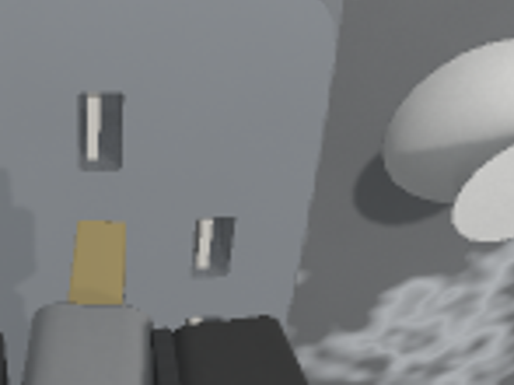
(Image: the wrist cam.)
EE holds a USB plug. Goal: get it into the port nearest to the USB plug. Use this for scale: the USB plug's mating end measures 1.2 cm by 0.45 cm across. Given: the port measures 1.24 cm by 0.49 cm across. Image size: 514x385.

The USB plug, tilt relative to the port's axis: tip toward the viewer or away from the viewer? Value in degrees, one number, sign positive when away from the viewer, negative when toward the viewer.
-2
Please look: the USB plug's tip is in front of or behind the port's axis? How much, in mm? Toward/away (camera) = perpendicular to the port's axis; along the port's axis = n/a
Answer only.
behind, 1 mm
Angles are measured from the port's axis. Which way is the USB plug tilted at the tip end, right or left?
Right
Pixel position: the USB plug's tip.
[102, 257]
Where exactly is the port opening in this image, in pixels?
[100, 133]
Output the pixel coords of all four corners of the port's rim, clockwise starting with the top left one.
[78, 92], [123, 92], [121, 170], [79, 170]
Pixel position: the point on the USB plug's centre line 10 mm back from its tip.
[94, 335]
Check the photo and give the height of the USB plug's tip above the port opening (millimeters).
19 mm
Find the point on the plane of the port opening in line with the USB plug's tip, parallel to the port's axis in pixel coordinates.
[101, 137]
